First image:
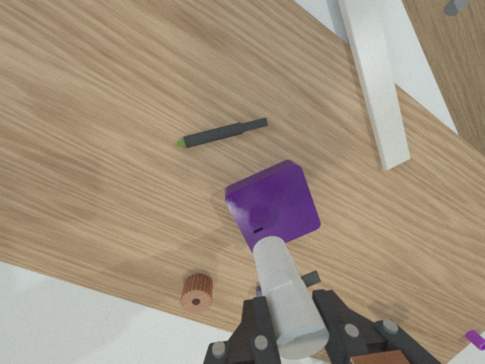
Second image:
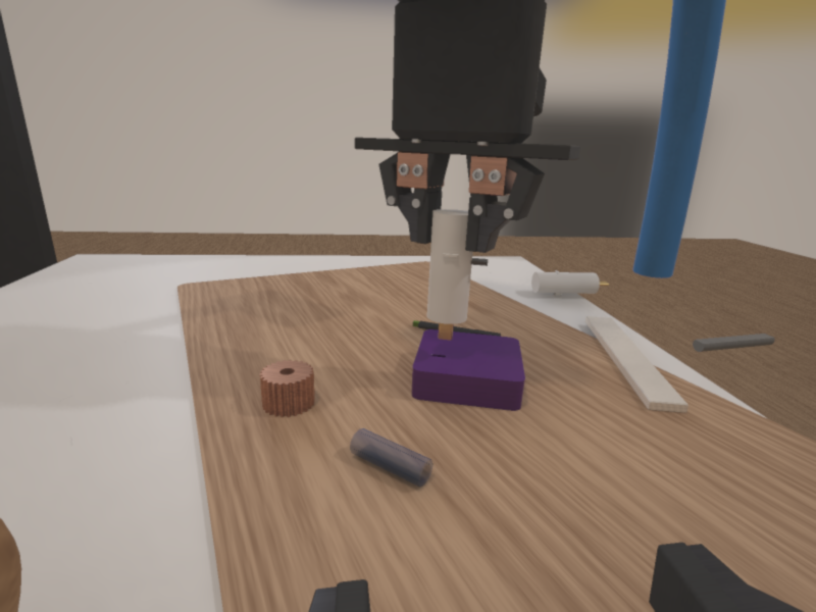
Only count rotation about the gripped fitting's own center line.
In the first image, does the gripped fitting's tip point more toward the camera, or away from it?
away
